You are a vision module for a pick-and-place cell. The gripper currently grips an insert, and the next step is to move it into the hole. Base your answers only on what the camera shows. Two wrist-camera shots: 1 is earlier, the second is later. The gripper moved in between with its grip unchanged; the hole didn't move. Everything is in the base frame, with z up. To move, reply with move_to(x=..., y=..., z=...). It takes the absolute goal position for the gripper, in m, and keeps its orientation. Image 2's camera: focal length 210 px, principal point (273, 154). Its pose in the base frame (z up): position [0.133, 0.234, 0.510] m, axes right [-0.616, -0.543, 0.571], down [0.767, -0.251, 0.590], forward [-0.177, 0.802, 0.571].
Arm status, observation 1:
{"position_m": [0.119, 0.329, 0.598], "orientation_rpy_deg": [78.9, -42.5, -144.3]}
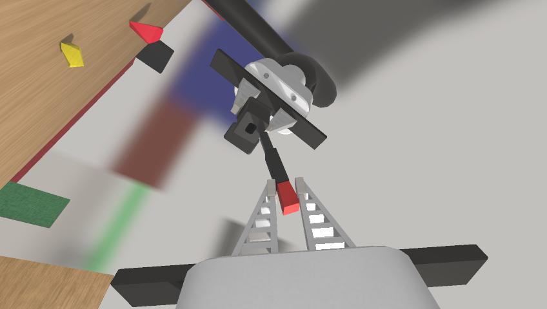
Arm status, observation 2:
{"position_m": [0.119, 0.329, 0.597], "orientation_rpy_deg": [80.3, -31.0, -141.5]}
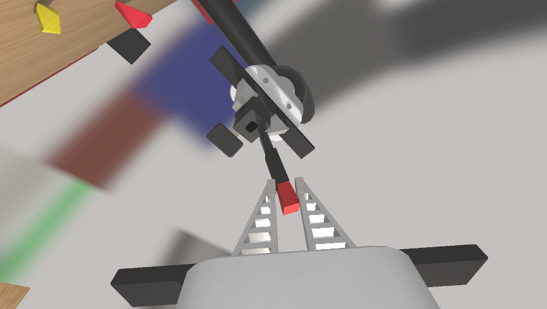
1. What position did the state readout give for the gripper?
[0.119, 0.329, 0.597]
